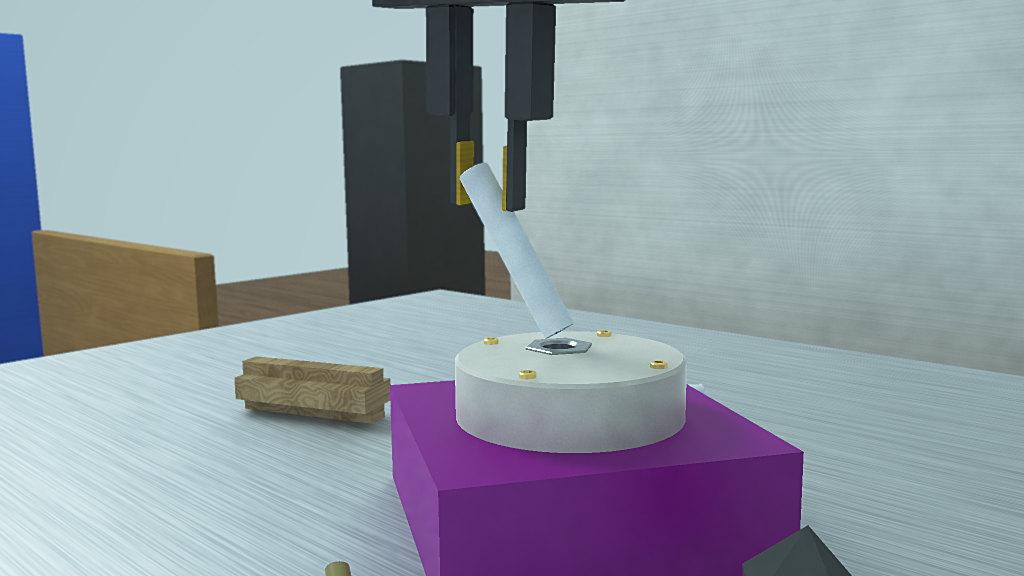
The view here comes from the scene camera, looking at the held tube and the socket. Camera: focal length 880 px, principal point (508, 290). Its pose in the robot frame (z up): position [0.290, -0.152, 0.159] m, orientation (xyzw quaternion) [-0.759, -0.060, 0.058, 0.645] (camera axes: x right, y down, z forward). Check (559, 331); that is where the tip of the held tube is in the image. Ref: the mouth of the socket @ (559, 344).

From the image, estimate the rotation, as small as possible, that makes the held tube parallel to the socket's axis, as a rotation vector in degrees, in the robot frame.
[11, 30, 0]

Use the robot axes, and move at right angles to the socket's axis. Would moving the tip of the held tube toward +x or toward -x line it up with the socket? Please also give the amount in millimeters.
0.4 mm -x

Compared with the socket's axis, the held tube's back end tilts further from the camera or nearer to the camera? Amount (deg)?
16° further

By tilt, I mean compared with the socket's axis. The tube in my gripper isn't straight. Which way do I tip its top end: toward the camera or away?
Toward the camera.

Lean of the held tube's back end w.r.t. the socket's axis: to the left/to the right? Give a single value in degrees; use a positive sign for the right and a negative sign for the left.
-28

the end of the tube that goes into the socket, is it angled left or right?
right

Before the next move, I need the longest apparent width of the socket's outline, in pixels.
34

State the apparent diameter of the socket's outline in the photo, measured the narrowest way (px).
8

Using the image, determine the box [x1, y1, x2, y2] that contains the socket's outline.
[542, 340, 576, 348]

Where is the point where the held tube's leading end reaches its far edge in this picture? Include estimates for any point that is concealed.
(561, 331)

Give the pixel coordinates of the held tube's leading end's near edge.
(557, 331)

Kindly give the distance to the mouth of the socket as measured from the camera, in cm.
38.4 cm

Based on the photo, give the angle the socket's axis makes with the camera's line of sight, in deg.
77

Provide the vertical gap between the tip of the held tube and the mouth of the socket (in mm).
6.3

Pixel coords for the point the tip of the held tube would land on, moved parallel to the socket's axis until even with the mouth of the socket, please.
(559, 345)
